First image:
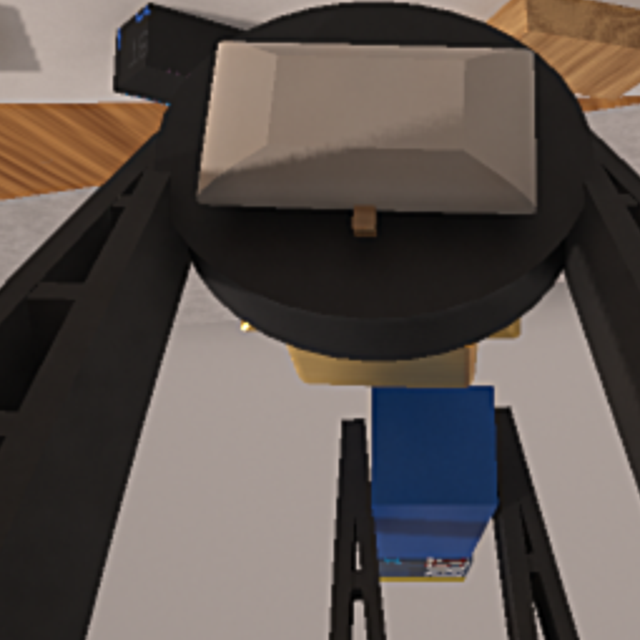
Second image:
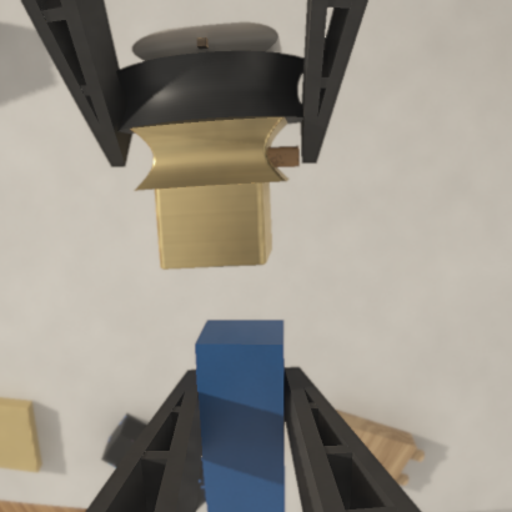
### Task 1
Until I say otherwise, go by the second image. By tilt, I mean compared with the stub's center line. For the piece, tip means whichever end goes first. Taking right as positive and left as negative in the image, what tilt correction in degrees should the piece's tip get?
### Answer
-2°

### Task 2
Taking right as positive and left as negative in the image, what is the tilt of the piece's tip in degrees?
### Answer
2°

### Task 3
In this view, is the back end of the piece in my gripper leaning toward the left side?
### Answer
Yes

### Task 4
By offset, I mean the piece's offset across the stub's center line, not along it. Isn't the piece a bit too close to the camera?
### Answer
No

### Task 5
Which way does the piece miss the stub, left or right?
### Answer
left

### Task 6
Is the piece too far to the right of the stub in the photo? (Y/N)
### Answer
N

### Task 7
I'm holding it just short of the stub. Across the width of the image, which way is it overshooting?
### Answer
To the left.
